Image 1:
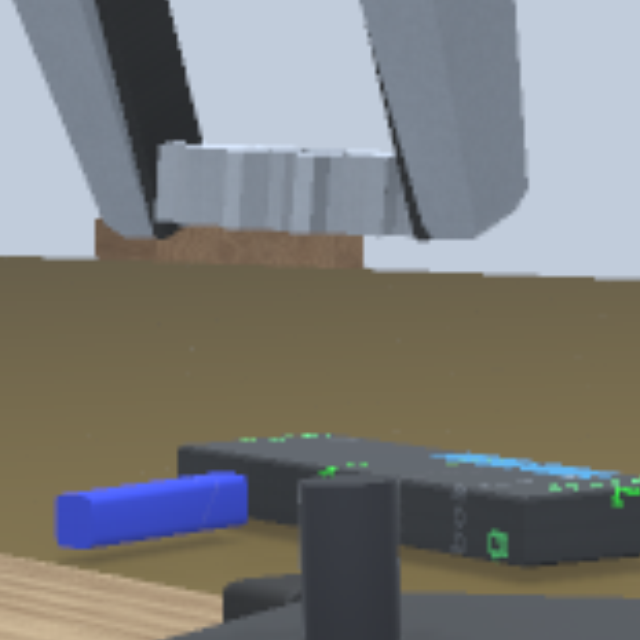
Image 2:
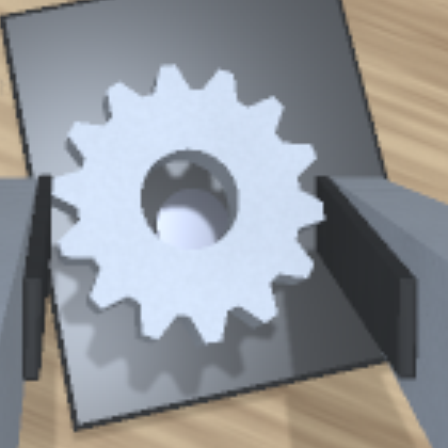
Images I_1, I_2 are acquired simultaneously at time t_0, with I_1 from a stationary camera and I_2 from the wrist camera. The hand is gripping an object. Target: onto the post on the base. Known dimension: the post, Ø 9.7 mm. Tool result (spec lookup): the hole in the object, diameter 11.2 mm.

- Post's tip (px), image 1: (347, 480)
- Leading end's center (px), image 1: (314, 227)
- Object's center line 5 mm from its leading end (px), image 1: (318, 174)
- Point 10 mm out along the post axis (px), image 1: (344, 376)
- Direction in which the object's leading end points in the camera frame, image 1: [-0.05, 0.97, 0.23]
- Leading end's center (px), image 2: (181, 209)
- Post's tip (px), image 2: (193, 225)
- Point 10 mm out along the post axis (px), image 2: (198, 218)
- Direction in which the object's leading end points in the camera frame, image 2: [-0.09, 0.37, 0.92]
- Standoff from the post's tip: 24.3 mm
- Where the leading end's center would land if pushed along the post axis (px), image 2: (169, 225)
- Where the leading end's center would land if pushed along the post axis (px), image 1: (322, 479)
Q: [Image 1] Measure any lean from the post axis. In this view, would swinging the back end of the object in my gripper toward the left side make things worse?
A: No
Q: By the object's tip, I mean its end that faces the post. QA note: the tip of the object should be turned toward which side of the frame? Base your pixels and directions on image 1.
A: Right
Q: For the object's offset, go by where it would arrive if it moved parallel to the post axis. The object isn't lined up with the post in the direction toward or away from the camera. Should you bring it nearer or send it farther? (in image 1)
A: Nearer
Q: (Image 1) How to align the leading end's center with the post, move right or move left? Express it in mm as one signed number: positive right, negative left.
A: +2.5
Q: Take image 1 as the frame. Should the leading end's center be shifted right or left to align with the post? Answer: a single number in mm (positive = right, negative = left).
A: +2.5
